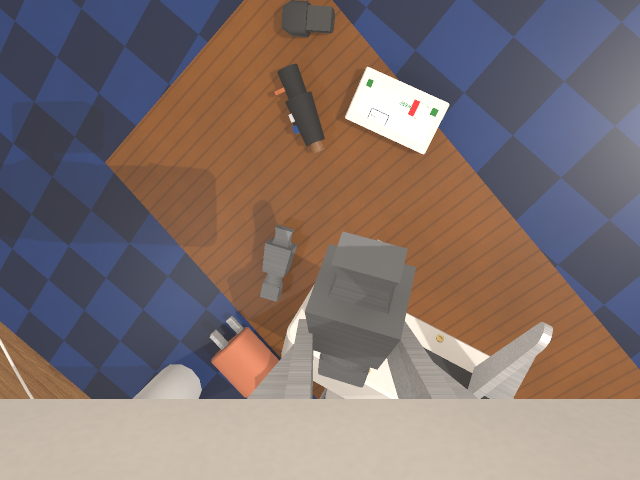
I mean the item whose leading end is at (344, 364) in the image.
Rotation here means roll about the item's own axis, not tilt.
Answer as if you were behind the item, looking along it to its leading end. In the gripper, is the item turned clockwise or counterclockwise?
Clockwise
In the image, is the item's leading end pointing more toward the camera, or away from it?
Away
